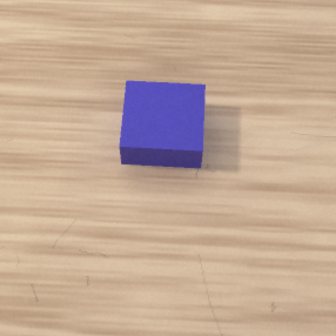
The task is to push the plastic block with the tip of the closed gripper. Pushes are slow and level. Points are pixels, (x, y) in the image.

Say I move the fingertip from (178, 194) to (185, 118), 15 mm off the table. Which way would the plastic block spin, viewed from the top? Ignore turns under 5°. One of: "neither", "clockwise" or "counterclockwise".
counterclockwise
